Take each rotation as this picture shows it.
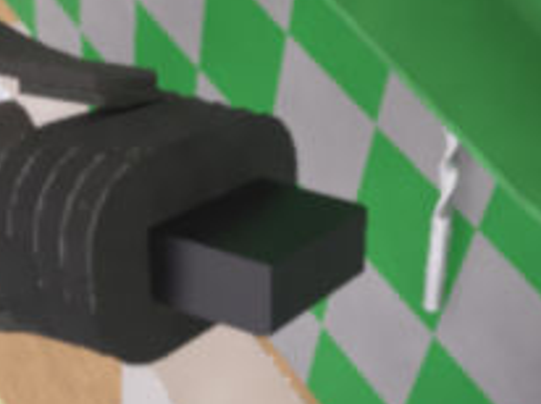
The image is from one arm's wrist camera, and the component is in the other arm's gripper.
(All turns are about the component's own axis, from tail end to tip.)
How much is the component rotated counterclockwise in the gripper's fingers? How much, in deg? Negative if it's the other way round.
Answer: +8
